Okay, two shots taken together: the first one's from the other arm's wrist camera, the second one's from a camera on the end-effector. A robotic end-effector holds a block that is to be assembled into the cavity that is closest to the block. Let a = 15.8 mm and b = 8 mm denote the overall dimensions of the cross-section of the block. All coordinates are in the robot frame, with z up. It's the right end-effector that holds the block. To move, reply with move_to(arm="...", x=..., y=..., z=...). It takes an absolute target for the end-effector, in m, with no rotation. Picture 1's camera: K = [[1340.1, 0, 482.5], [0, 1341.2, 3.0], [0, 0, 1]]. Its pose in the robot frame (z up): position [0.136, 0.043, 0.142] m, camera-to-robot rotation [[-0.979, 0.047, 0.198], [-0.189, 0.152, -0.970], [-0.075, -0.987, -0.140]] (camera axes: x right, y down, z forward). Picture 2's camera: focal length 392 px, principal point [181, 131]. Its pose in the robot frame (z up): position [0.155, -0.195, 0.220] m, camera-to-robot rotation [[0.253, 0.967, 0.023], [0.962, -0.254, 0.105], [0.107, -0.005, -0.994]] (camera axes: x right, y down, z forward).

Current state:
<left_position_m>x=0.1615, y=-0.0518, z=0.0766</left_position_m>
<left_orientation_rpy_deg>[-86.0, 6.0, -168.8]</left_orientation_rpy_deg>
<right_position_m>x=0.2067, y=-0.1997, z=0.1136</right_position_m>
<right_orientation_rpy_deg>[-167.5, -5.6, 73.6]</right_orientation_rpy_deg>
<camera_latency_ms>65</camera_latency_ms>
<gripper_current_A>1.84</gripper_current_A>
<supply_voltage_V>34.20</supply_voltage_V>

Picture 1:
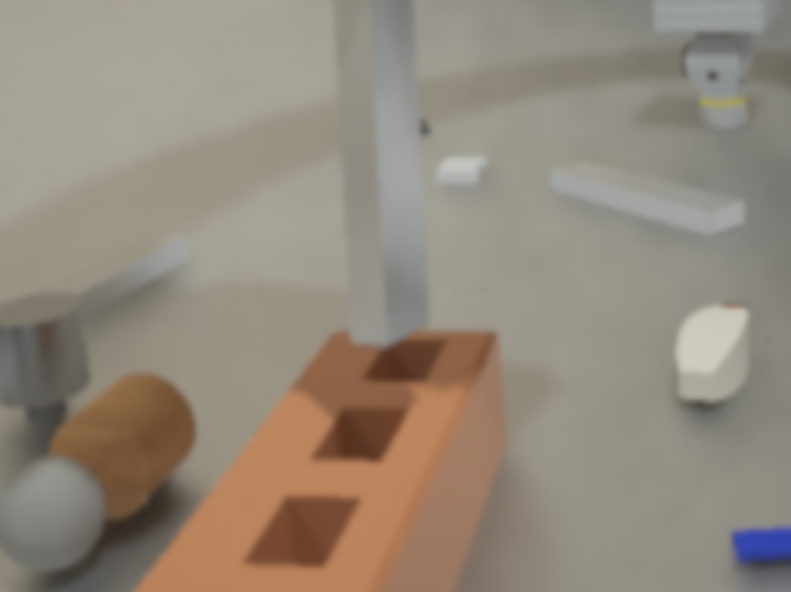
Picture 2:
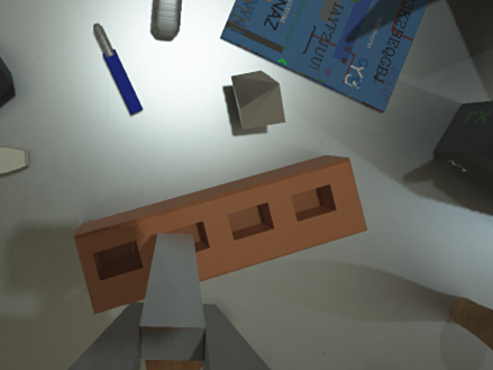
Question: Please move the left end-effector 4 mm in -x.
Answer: move_to(arm="left", x=0.1575, y=-0.0518, z=0.0766)

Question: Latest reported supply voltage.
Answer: 34.20 V
